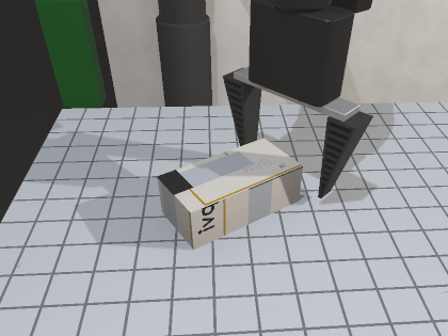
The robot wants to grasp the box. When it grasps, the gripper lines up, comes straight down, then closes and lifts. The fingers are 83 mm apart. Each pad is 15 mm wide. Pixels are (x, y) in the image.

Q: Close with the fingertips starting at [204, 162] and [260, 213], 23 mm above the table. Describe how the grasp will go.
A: It's held firmly, and lifts cleanly.
